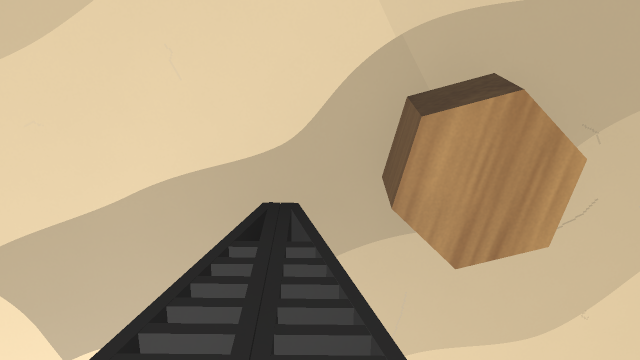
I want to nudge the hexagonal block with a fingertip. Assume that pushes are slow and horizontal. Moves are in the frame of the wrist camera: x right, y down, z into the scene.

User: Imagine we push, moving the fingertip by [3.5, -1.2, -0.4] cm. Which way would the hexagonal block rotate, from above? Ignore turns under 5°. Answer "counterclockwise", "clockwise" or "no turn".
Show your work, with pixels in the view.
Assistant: The push goes from [281, 230] to [410, 187].
In the view, it goes mostly right.
The center of mass is at [475, 168].
The push's line passes through the center of mass.
Pushing right, through the center of mass, slides it with almost no turn.
Answer: no turn
